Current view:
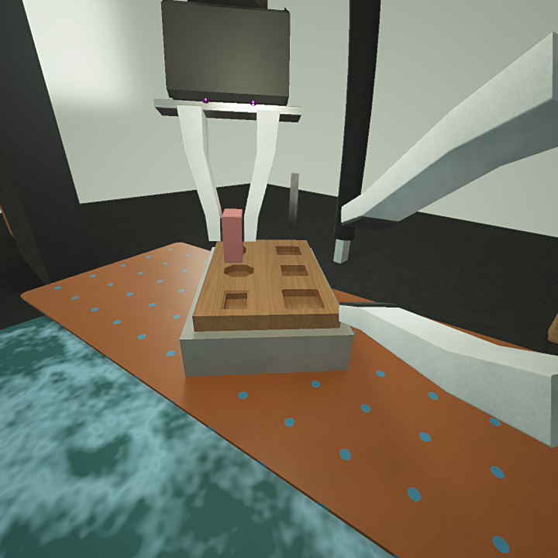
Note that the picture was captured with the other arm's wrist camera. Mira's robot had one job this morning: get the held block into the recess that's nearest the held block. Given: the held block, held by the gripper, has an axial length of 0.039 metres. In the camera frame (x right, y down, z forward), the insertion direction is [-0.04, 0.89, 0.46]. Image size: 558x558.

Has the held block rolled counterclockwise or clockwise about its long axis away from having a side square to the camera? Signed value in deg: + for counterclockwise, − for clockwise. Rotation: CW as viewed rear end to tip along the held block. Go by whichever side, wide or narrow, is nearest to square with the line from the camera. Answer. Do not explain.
-4
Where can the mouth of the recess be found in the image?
(236, 299)
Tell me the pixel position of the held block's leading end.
(234, 257)
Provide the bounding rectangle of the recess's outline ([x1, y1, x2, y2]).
[223, 291, 247, 308]
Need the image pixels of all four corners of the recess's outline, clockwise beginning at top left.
(226, 291), (247, 291), (246, 307), (223, 308)
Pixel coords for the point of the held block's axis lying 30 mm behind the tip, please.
(232, 222)
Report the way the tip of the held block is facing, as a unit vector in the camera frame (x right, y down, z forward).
[-0.04, 0.89, 0.45]
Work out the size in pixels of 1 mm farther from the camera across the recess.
0.6
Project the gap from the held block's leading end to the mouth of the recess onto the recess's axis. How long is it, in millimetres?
40 mm
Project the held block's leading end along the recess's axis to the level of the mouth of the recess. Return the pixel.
(236, 298)
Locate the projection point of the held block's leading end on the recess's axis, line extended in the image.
(234, 258)
